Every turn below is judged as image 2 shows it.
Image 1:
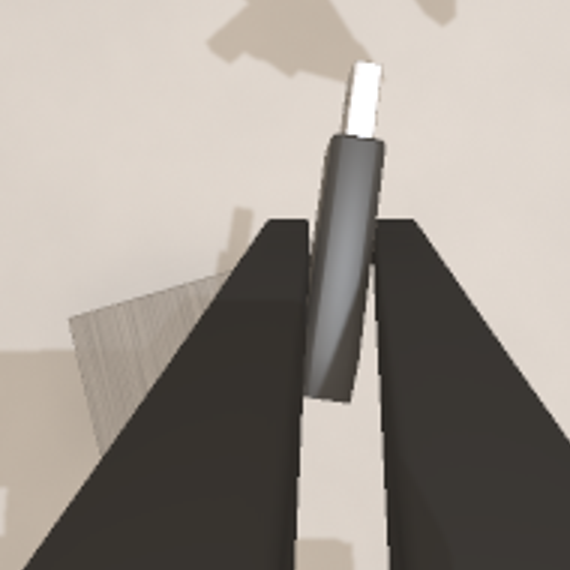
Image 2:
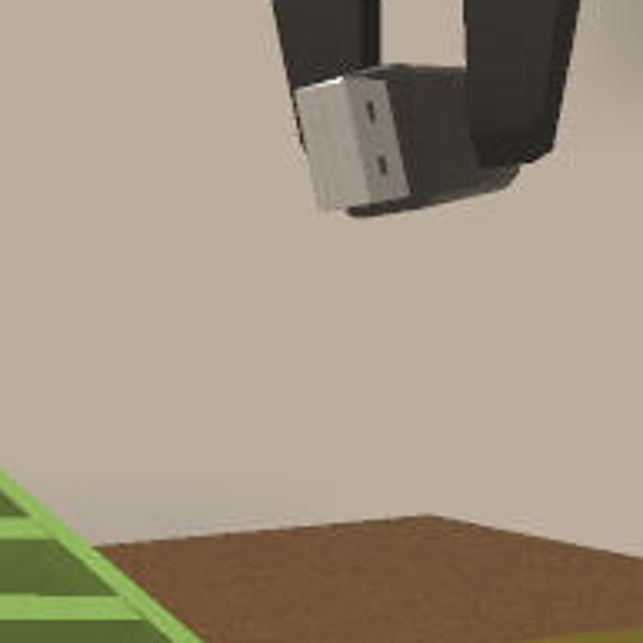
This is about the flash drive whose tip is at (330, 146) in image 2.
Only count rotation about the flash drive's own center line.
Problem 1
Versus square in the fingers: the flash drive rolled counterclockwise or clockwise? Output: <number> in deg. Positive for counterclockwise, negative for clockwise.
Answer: +5
